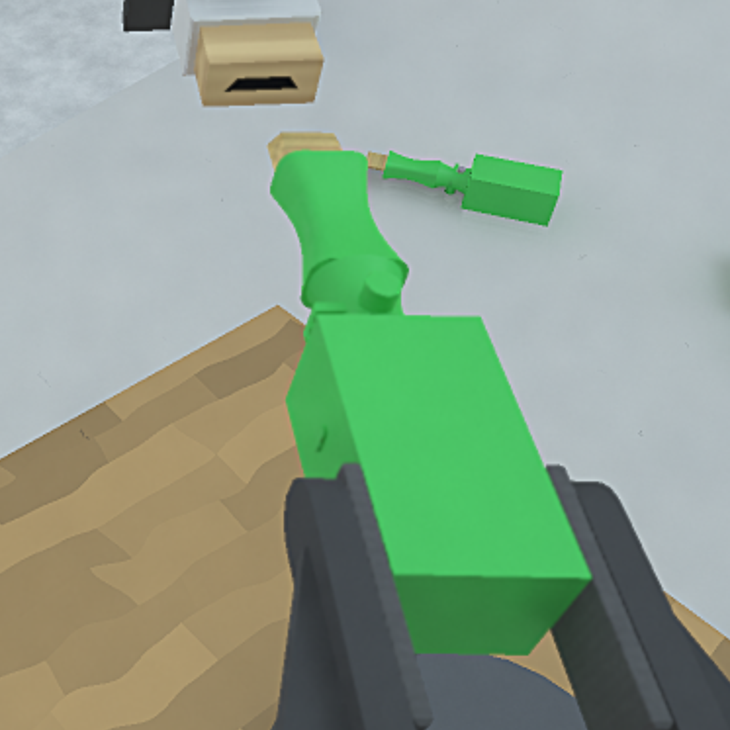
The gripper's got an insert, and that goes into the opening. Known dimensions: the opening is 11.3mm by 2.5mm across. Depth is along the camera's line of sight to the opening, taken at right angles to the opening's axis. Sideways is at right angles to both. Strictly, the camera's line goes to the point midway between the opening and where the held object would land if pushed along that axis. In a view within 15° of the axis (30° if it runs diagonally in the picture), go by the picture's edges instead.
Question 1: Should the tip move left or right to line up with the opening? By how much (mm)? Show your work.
Tip at (305, 138), opening at (262, 83)
Gap along the axis ≈ 12.6 mm
Pushed straight in, it lands at (288, 85)
Its miss has a component of 24.1 px right
Scale that way ≈ 6.94 px/mm
Offset = 24.1 / 6.94 = 3.5 mm
Answer: 3.5 mm left

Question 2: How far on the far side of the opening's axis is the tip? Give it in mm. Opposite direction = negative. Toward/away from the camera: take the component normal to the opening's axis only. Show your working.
Tip at (305, 138), opening at (262, 83)
Gap along the axis ≈ 12.6 mm
Pushed straight in, it lands at (288, 85)
Its miss has a component of 9.6 px away from the camera
Scale that way ≈ 5.03 px/mm
Offset = 9.6 / 5.03 = 1.9 mm
Answer: +1.9

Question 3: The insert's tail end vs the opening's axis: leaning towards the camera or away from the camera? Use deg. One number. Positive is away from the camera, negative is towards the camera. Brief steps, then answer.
Tip at (305, 138)
50 mm back along its center line: (396, 411)
If it were straight, that would be at (395, 416)
The difference has a component of 4.2 px towards the camera
At about 4.92 px/mm, that's 4.2 / 4.92 = 0.9 mm
Its tail end leans asin(0.9 / 50) = 1° that way, so its tip points away from the camera
Answer: -1

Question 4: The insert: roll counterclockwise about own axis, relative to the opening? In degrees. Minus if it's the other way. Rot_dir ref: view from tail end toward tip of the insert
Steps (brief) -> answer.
Across its tip, its midline runs from (271, 137) to (339, 138)
Matched to the opening, that would run from (271, 139) to (339, 137)
So it's rolled about 4° clockwise
Answer: -4
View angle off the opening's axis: 40 deg
